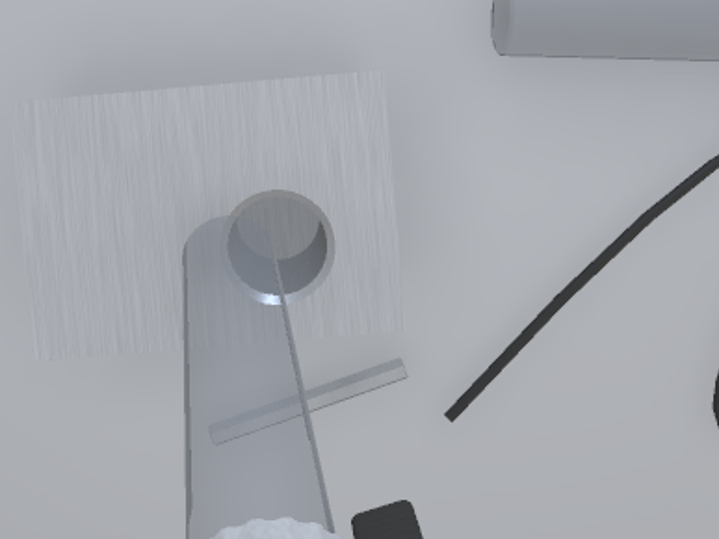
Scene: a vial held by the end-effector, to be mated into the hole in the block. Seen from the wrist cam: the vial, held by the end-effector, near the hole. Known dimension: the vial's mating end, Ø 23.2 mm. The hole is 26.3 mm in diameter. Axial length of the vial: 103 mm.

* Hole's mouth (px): [277, 247]
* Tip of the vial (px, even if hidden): [228, 254]
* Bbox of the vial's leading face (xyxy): [187, 217, 269, 289]
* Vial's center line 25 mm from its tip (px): [235, 313]
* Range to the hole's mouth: 21.5 cm
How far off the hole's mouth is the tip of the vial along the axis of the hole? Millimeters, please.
Hard to tell when looking along the axis: about 0 to 20 mm. A side view would help.
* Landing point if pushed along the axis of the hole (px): [230, 248]
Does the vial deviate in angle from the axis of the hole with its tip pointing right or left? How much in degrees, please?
7° left
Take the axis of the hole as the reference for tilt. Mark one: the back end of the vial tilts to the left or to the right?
right
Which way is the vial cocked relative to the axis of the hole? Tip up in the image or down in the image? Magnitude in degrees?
19° up
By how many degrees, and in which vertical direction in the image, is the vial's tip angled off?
19° up
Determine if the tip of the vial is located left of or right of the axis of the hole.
Left
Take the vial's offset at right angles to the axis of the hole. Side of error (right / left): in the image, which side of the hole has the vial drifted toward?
Left
